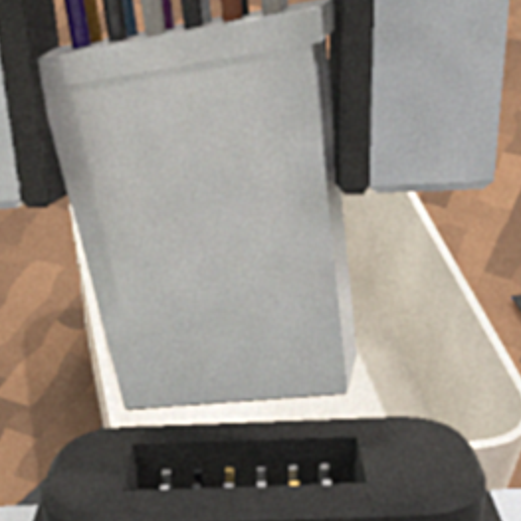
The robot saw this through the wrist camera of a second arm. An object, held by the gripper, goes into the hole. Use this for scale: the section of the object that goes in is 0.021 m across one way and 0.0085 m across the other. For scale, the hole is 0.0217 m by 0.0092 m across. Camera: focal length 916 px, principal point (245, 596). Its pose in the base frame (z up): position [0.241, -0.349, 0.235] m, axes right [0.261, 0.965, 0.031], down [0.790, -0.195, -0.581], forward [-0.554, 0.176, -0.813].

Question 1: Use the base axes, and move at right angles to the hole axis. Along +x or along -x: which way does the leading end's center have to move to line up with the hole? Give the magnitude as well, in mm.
5 mm +x

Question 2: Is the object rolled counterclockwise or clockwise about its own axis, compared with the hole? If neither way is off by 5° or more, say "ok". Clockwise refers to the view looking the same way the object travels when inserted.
clockwise

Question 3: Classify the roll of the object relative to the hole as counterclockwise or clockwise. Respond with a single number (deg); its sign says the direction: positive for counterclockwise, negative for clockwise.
-11

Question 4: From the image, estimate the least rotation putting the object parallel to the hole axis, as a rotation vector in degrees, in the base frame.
[-6, 2, -2]

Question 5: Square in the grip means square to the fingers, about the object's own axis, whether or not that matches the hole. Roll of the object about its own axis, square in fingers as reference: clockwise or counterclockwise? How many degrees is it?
11° clockwise

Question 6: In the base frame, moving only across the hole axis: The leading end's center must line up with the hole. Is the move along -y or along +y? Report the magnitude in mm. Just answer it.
1 mm -y

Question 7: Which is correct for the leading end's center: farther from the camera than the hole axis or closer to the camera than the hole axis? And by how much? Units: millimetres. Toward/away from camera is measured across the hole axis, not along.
6 mm farther

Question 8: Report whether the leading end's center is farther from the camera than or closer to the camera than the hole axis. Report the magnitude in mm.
6 mm farther

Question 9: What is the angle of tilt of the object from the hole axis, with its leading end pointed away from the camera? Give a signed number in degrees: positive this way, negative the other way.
0
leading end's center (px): (242, 384)
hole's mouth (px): (244, 462)
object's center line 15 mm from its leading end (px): (213, 220)
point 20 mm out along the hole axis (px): (234, 238)
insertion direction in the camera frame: [0.04, 0.81, 0.59]
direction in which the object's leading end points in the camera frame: [0.16, 0.80, 0.58]
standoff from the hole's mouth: 5 mm
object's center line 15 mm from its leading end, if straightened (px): (234, 217)
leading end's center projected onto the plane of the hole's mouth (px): (244, 434)
